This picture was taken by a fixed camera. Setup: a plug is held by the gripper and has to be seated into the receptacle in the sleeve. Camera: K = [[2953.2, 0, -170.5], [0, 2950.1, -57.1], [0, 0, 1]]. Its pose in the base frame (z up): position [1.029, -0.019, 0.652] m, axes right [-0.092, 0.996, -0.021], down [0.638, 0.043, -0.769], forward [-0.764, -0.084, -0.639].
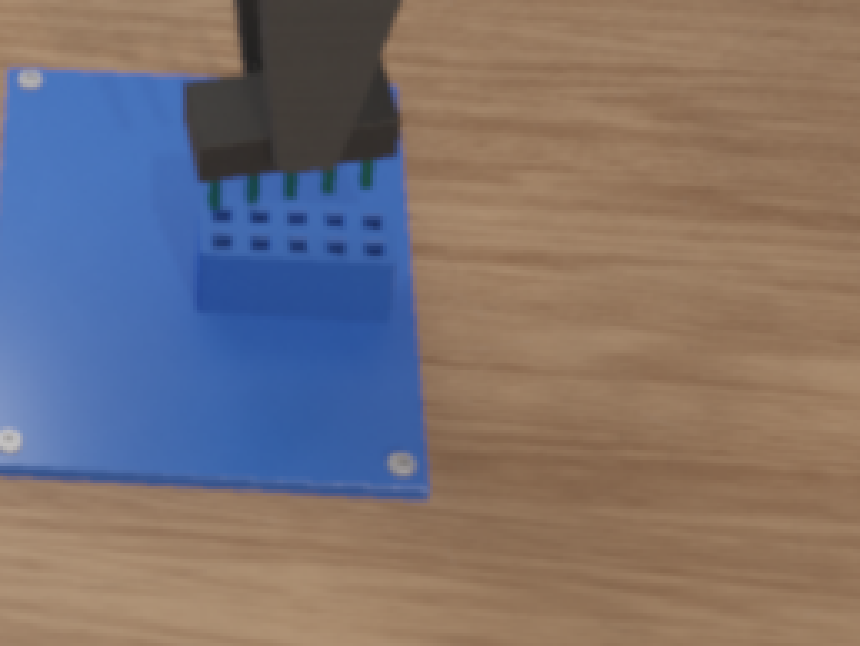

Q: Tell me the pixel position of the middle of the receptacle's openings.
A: (298, 230)
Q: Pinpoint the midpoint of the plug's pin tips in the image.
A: (285, 179)
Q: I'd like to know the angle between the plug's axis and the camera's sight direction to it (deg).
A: 35.6
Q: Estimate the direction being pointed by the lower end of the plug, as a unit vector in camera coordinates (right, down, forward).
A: [0.07, 0.64, 0.76]
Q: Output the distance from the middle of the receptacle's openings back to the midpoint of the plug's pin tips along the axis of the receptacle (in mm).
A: 14.9
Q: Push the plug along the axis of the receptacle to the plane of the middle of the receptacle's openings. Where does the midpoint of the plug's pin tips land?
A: (280, 230)
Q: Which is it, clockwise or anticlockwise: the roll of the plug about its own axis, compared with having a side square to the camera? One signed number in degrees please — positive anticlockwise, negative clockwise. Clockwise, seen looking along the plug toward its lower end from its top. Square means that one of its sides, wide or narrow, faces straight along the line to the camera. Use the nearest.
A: 15.7
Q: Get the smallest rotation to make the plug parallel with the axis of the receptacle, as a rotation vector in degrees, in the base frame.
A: [-2, -10, 0]
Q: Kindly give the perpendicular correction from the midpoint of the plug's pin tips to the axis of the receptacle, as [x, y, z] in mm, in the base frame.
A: [-0.1, 3.8, 0.0]
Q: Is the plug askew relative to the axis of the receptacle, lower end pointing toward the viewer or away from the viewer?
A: Away
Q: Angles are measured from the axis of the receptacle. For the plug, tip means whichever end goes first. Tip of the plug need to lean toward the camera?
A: Yes
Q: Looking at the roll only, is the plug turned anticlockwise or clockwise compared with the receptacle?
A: Anticlockwise
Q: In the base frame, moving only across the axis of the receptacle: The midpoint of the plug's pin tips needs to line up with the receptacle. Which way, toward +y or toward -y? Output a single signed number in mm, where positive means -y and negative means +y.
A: -3.8
